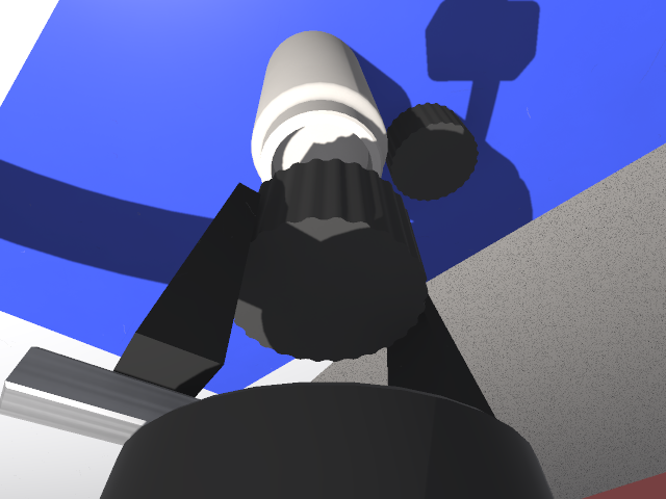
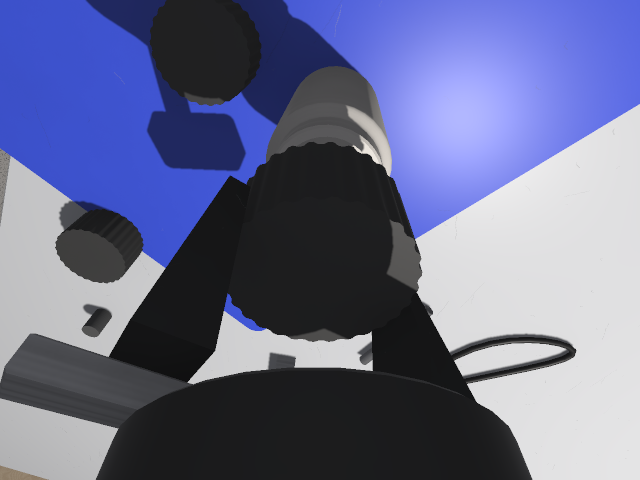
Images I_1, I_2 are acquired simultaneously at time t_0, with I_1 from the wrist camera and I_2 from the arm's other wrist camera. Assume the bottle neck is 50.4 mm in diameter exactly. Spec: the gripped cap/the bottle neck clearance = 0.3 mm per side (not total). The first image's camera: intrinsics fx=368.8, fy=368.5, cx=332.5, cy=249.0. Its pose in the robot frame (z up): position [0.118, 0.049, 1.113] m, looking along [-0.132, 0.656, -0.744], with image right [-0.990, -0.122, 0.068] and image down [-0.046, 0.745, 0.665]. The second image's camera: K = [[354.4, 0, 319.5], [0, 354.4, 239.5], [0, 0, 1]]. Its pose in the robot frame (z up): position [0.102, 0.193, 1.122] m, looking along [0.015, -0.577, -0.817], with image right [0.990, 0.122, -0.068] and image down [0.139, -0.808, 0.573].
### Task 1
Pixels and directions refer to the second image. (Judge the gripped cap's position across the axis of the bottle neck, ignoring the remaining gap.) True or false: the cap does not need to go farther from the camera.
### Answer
False

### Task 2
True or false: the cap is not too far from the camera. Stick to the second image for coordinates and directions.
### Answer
True

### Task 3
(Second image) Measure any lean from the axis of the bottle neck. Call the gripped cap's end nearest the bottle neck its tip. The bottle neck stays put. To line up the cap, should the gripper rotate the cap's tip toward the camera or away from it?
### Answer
Rotate the tip 3° away from the camera.

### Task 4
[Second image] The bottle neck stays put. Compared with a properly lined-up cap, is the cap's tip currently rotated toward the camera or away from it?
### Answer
The tip is rotated 3° toward the camera.

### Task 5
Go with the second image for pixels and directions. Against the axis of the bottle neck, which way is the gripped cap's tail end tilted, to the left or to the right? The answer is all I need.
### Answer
Right

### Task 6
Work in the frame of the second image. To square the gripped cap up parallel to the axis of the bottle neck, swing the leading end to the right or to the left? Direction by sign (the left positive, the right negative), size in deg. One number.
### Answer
-4
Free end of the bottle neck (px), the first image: (322, 172)
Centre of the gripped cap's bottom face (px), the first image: (327, 234)
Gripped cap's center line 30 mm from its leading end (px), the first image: (325, 297)
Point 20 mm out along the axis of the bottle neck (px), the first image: (324, 200)
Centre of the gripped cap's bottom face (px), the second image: (321, 217)
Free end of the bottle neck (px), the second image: (326, 183)
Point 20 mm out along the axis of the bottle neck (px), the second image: (323, 205)
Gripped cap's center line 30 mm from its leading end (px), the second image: (321, 278)
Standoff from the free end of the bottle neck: 35 mm
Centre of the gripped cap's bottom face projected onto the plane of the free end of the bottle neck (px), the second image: (326, 175)
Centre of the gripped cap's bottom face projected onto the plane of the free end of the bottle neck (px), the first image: (322, 180)

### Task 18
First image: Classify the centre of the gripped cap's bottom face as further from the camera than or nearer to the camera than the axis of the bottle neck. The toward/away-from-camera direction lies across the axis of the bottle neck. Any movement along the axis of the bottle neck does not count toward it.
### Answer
Further

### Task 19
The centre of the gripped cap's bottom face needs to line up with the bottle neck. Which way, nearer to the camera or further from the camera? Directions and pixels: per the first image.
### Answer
Nearer

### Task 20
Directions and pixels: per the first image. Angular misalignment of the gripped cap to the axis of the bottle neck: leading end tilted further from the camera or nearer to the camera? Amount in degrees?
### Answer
Further, 4°
